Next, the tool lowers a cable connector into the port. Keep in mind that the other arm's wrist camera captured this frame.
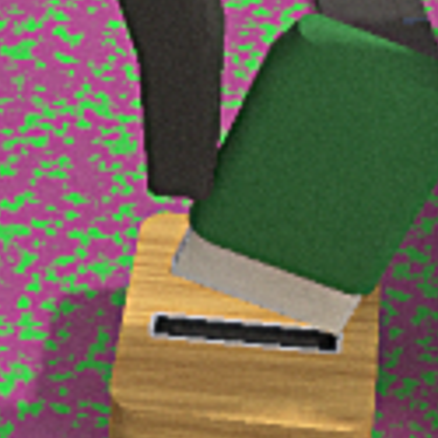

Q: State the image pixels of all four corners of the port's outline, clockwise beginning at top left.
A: (156, 315), (337, 332), (336, 351), (152, 334)
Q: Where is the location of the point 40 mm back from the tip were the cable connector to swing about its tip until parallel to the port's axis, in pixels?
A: (269, 89)
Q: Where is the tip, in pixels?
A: (255, 297)
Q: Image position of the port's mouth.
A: (245, 333)
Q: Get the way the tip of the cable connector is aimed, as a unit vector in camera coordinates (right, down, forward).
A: [-0.32, 0.71, 0.62]
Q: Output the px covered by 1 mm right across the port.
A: 6.2
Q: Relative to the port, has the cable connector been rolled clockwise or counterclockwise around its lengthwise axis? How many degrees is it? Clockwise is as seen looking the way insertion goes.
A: clockwise, 0.3 degrees
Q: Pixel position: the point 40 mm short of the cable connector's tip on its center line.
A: (358, 107)
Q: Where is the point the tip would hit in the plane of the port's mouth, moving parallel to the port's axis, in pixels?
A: (253, 334)
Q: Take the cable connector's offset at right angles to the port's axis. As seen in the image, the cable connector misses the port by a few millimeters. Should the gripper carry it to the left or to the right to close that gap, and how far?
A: To the left, 1.2 mm
